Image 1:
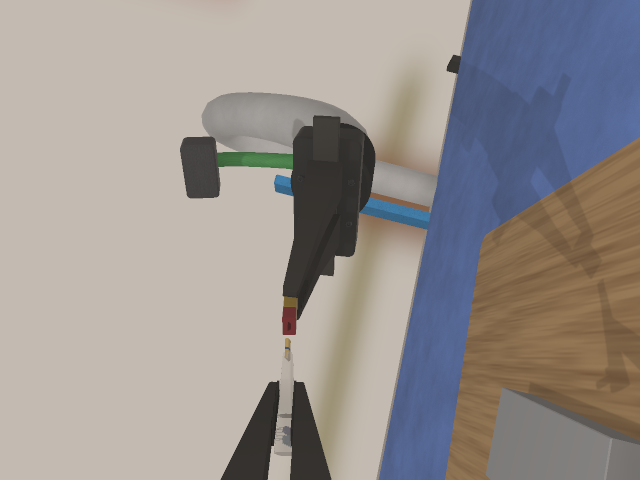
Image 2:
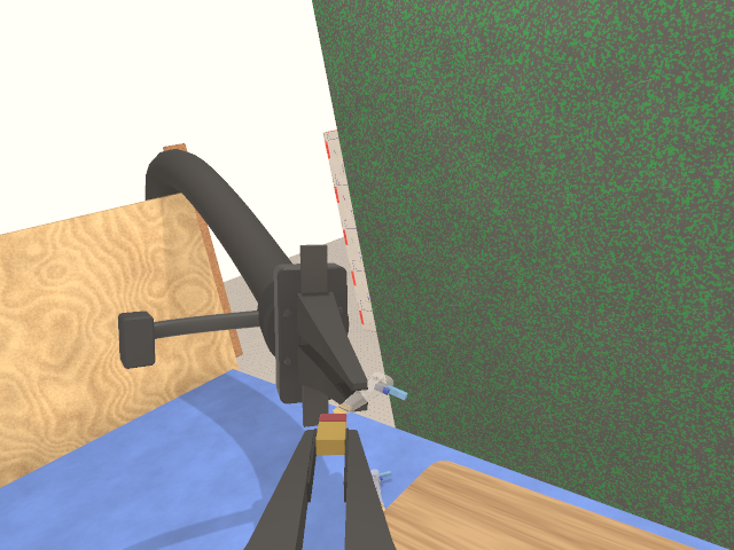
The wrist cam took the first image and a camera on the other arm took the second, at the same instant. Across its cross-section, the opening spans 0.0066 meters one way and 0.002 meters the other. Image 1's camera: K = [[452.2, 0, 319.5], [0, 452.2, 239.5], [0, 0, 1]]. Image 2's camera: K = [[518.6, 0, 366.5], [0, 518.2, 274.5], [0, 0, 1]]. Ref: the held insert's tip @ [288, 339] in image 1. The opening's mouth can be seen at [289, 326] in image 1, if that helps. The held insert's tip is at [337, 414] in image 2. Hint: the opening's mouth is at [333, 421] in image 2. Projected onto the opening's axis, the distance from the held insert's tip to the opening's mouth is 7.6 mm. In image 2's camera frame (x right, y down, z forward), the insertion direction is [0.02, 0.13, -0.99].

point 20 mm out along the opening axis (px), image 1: [286, 356]
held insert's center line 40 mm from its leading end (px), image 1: [286, 429]
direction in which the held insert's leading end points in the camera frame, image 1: [-0.01, -0.84, 0.54]
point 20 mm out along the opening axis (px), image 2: [335, 403]
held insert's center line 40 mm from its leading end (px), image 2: [375, 386]
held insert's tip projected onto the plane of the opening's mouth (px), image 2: [337, 421]
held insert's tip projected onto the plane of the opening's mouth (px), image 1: [289, 328]
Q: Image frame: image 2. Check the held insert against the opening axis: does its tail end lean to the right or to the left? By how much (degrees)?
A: right, 25.7°
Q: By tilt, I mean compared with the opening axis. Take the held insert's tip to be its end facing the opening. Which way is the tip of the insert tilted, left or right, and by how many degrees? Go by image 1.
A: Left, 2.4 degrees
